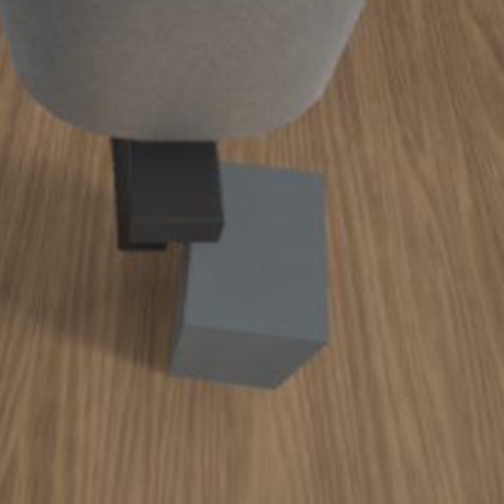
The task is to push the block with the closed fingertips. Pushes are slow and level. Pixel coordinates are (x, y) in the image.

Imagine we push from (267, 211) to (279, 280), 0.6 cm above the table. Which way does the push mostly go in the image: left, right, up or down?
down

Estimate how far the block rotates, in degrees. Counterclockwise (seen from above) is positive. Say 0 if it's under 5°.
-24
